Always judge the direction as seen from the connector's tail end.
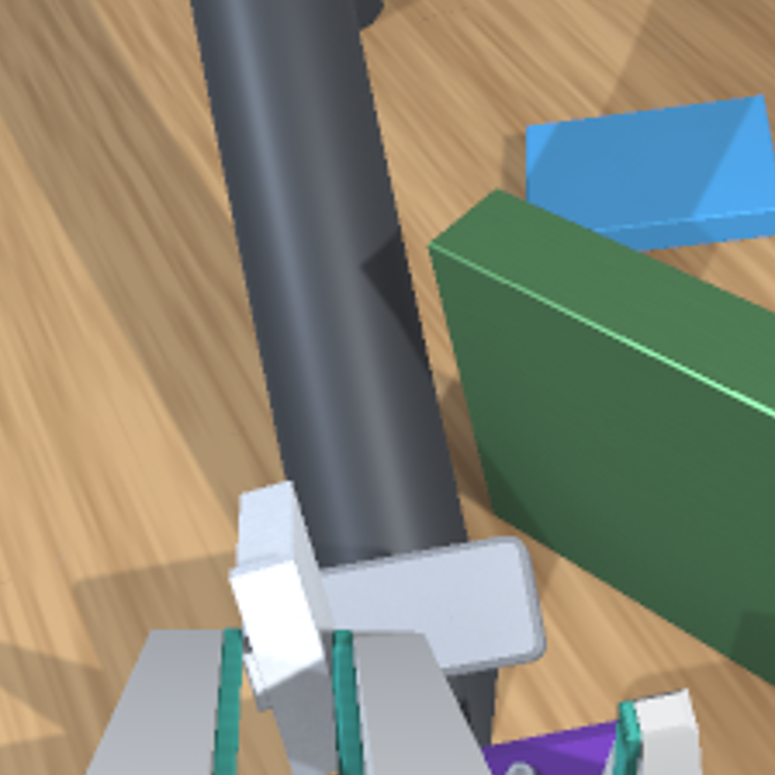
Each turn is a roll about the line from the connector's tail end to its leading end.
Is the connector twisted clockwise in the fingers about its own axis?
No
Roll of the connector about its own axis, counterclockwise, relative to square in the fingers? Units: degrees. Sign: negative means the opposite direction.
18
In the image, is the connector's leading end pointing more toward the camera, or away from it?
Away
